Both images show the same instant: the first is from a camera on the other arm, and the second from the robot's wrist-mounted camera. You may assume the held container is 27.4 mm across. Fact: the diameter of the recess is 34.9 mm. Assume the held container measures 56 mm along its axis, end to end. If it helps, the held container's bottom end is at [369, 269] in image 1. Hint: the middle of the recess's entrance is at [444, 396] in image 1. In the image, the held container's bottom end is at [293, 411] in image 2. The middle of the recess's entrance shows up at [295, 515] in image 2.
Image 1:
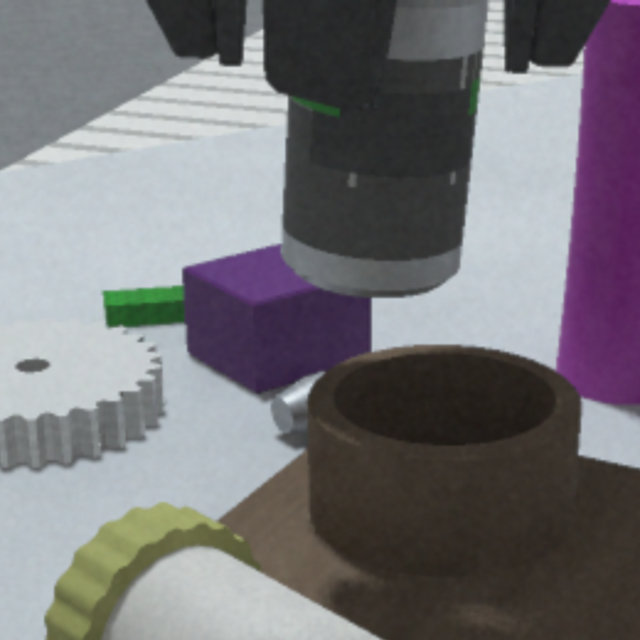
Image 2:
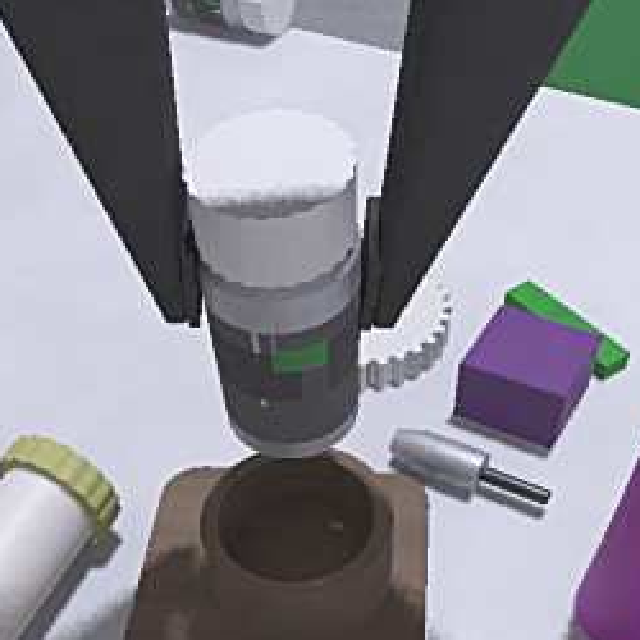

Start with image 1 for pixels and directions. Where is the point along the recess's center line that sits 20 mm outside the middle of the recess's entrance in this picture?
[447, 273]
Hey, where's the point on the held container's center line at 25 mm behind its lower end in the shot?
[382, 105]
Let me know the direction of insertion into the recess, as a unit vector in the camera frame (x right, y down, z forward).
[0.00, 0.86, 0.51]
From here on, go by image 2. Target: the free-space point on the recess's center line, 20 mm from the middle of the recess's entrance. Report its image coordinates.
[287, 454]
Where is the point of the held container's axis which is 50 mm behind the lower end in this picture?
[272, 195]
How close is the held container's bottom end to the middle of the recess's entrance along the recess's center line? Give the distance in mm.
19 mm
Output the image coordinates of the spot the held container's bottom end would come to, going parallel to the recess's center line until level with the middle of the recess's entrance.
[300, 470]
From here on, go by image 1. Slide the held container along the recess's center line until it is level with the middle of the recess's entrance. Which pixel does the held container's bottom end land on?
[369, 381]
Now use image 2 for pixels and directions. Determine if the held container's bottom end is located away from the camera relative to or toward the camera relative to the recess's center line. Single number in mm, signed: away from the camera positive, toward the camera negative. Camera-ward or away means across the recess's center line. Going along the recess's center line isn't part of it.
13
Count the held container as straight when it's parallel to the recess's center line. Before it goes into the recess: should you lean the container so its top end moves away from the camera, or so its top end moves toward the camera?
away
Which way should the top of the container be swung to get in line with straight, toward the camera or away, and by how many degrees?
Away from the camera, 4°
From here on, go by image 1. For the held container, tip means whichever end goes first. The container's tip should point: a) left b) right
b
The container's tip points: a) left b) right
a
